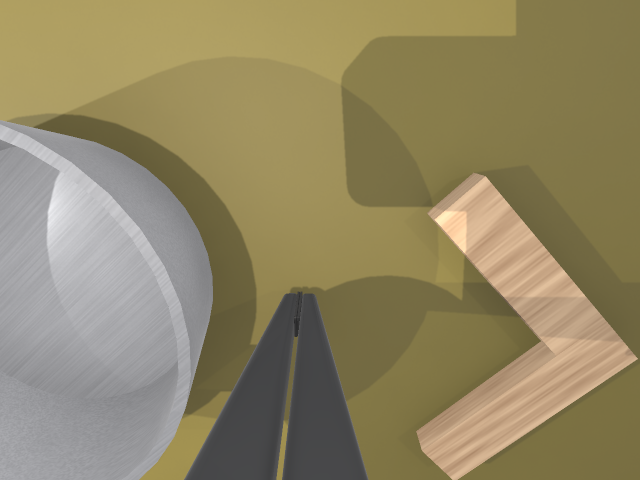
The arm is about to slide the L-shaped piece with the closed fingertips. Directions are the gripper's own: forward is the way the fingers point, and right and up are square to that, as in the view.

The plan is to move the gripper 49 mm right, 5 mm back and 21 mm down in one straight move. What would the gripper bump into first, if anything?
Nothing
